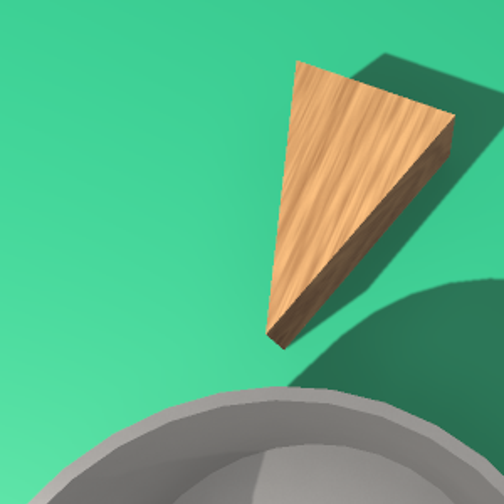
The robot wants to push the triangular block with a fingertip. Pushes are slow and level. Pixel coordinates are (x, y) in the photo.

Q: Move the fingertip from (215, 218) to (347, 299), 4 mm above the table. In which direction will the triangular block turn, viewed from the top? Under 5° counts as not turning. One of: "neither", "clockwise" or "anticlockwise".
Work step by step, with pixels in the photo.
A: In the photo, it goes mostly right.
The center of mass is at (345, 183). Projected to the push's height, it's at (348, 196).
The push's line passes below the center of mass.
Pushing right, below the center of mass, turns it counterclockwise.
Answer: anticlockwise
